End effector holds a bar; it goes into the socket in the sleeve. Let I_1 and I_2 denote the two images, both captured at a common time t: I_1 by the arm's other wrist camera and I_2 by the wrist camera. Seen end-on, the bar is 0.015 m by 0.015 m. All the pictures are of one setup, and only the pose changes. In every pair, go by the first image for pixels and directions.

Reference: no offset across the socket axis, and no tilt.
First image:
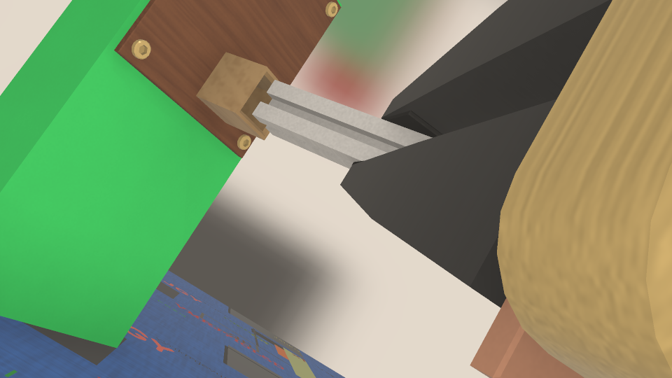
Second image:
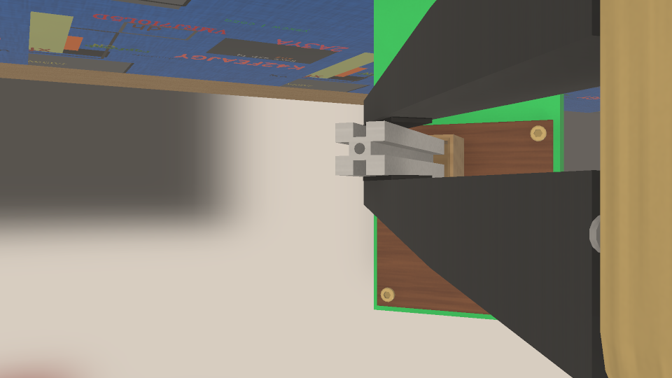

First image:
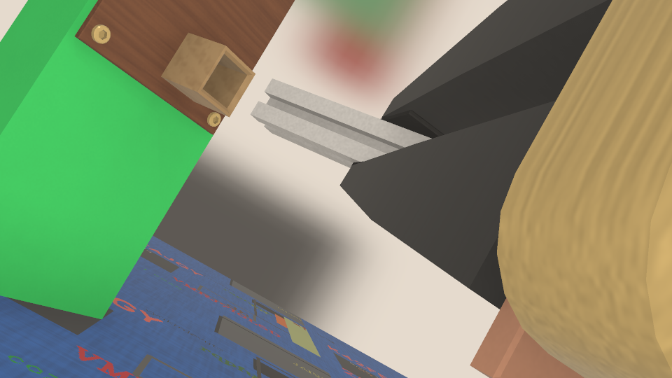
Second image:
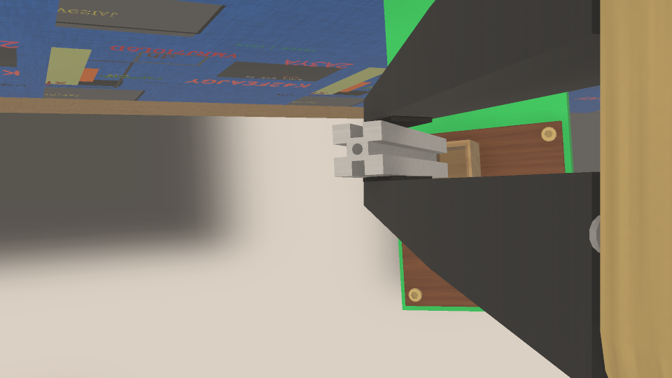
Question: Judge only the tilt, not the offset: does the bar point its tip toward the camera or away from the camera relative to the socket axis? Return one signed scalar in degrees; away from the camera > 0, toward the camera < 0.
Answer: -1.6
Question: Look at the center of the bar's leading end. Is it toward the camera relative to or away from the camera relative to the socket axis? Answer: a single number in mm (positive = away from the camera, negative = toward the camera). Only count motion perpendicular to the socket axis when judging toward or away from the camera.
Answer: 1.7
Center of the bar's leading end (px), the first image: (271, 106)
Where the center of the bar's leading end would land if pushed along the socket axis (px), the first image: (228, 89)
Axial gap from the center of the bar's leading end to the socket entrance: 23.7 mm

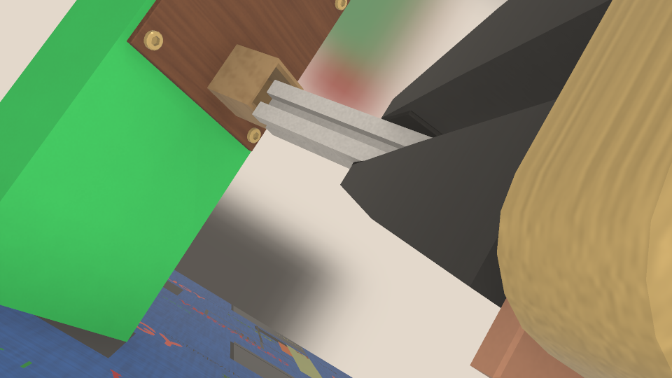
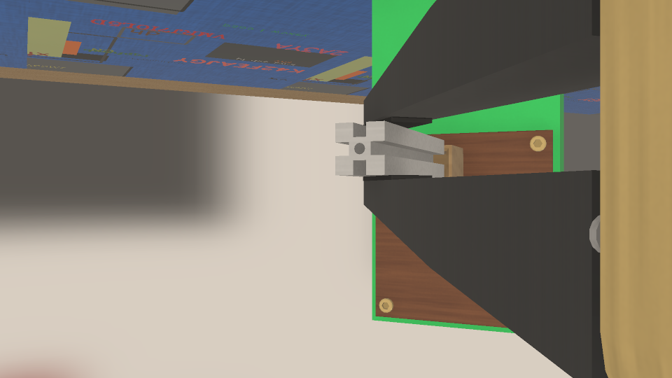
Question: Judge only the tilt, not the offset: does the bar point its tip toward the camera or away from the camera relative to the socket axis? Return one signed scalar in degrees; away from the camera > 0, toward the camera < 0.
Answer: 0.2
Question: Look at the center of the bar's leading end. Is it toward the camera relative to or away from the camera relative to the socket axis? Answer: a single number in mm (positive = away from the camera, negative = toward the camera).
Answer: -1.3
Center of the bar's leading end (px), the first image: (273, 107)
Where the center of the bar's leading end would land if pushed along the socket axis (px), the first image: (270, 106)
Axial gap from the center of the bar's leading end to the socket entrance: 1.6 mm

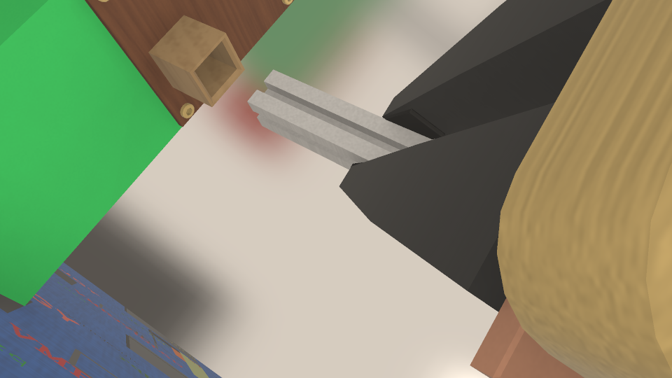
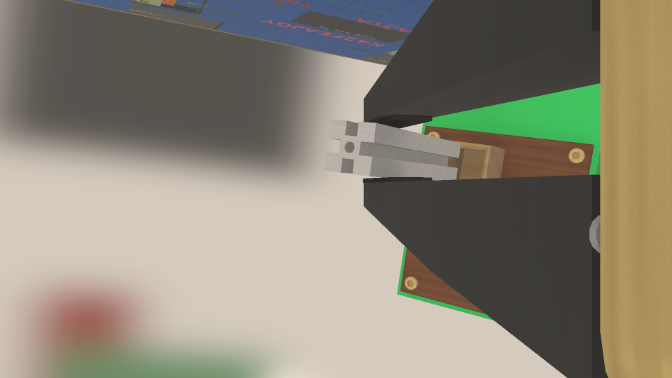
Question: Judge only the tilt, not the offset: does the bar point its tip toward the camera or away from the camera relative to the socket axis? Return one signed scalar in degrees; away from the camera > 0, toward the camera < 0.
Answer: 0.0
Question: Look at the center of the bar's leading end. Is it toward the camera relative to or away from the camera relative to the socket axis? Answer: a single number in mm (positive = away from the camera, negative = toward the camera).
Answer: 1.2
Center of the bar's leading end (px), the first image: (267, 98)
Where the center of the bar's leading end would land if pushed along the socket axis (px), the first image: (219, 75)
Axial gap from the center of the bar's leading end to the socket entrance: 24.3 mm

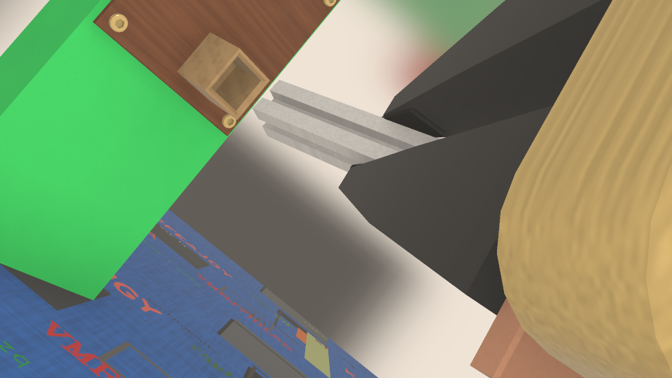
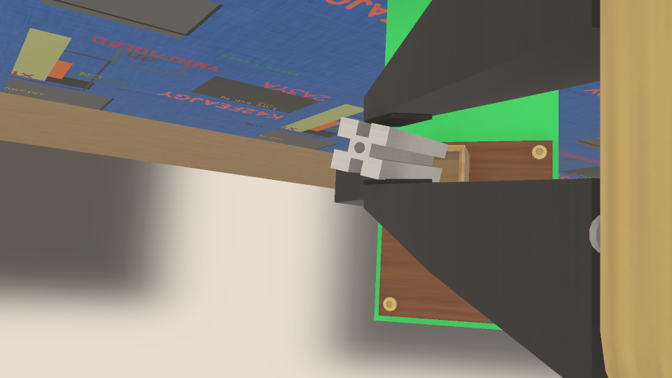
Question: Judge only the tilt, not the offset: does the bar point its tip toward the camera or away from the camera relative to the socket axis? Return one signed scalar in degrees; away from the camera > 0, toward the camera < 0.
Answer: -7.2
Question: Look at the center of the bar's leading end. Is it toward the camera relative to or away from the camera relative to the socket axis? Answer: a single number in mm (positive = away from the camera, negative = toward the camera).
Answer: 3.2
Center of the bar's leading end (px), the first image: (273, 108)
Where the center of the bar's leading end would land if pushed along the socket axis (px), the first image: (243, 89)
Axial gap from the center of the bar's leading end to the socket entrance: 20.5 mm

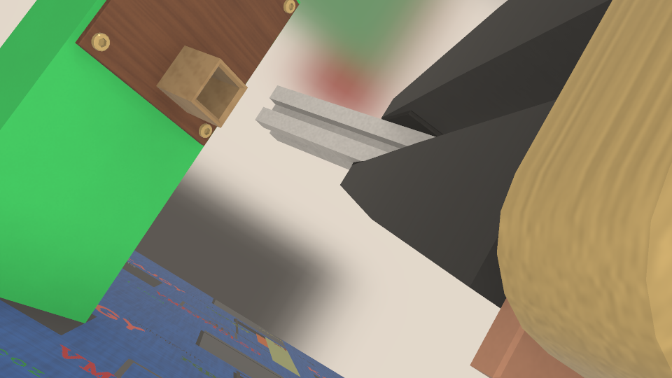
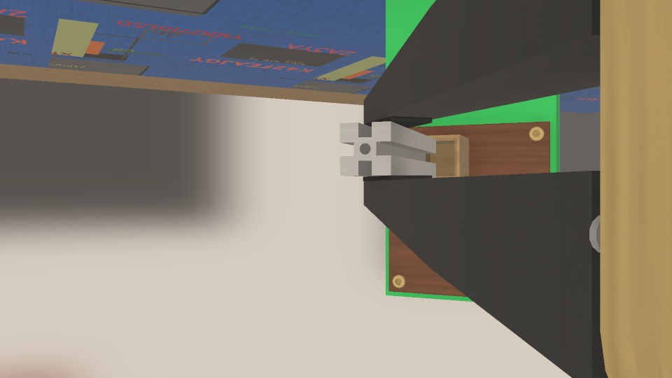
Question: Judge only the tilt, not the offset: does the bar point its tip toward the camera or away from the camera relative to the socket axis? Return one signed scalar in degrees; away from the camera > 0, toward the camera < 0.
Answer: 3.5
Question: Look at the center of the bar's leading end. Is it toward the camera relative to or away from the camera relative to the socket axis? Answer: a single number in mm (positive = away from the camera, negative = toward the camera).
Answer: 0.9
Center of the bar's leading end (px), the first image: (277, 113)
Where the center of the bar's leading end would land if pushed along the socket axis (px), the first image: (223, 91)
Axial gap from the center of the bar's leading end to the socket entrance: 30.3 mm
